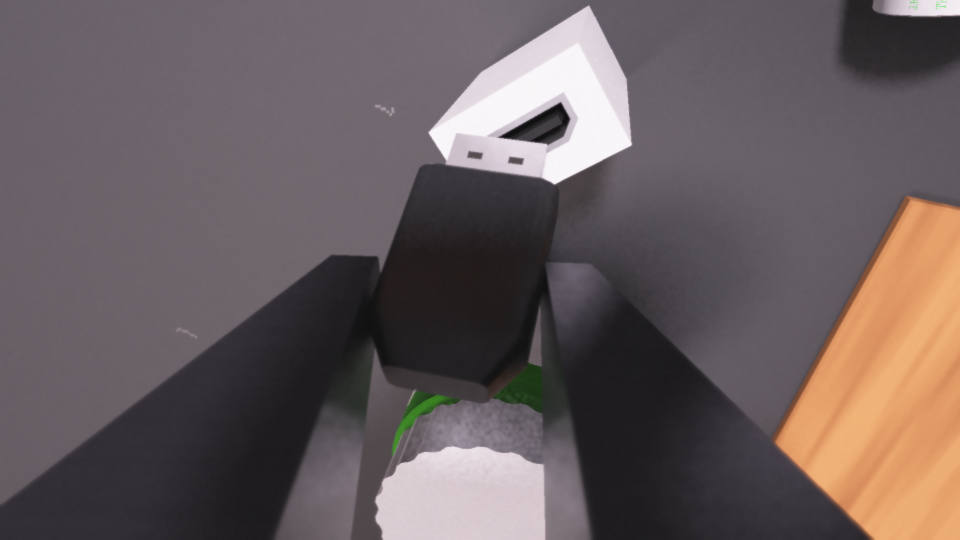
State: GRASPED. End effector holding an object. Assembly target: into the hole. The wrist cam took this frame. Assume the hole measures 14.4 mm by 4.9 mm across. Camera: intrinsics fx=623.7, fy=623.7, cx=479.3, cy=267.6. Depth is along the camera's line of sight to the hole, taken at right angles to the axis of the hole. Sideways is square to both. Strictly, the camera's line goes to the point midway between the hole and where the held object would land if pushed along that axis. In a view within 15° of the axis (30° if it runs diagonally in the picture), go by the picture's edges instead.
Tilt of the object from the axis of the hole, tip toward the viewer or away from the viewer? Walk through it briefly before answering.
Tip at [501, 147]
30 mm back along its center line: [454, 316]
If it were straight, that would be at [460, 231]
The difference has a component of 95.5 px away from the viewer
At about 6.98 px/mm, that's 95.5 / 6.98 = 13.7 mm
Its back end leans asin(13.7 / 30) = 27° that way, so its tip points toward the viewer
=> toward
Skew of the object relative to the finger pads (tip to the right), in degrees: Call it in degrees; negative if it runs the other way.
11
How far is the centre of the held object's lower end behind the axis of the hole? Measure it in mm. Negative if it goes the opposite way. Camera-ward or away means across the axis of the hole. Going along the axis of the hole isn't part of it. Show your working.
Tip at [501, 147], hole at [527, 138]
Gap along the axis ≈ 1.3 mm
Pushed straight in, it lands at [502, 145]
Its miss has a component of 16.2 px away from the viewer
Scale that way ≈ 6.23 px/mm
Offset = 16.2 / 6.23 = 2.6 mm
=> 2.6
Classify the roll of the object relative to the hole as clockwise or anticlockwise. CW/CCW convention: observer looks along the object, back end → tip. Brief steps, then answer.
Across its tip, its midline runs from [457, 141] to [546, 153]
Matched to the hole, that would run from [467, 160] to [539, 133]
So it's rolled about 35° clockwise
=> clockwise
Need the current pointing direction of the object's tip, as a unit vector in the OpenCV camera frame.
[0.22, -0.83, 0.52]
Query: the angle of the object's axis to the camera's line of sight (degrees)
48 degrees
